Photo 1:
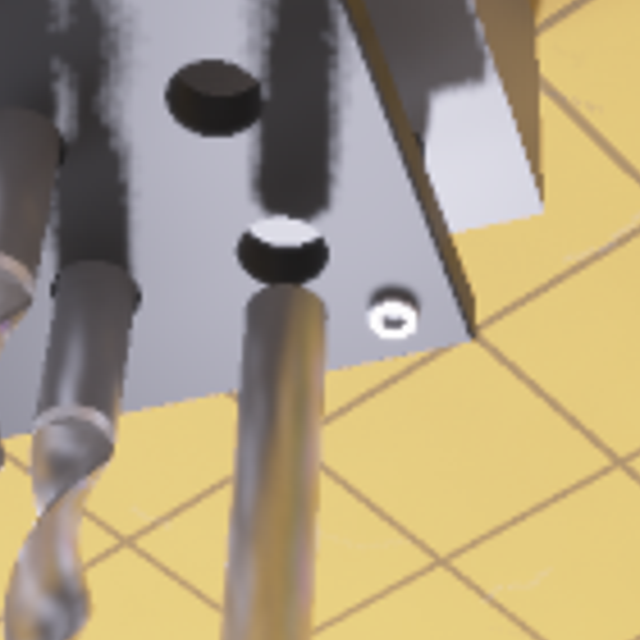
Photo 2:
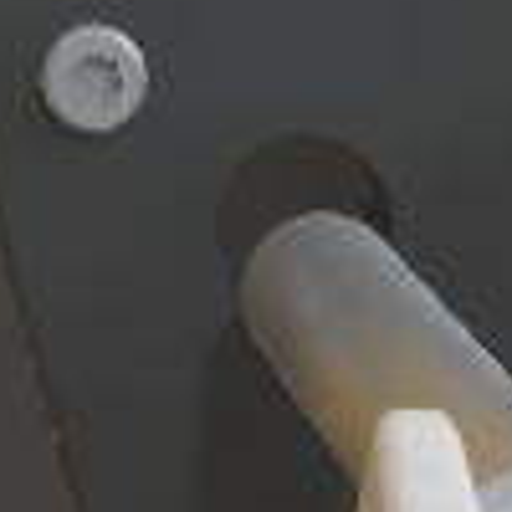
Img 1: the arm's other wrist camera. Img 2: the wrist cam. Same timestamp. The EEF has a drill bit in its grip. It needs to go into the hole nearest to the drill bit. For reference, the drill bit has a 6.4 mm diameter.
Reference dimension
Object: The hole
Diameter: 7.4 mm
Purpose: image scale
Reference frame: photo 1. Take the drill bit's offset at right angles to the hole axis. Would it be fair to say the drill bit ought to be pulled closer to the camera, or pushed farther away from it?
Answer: pushed
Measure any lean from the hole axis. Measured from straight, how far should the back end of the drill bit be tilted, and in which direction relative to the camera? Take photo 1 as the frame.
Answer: 3°, toward the camera
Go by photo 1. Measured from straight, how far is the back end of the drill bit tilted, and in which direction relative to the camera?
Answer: 3°, away from the camera
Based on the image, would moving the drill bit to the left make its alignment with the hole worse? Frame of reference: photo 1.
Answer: No
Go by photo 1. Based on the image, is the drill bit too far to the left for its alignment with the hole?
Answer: No
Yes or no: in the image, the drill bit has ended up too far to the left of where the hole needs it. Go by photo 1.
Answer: No
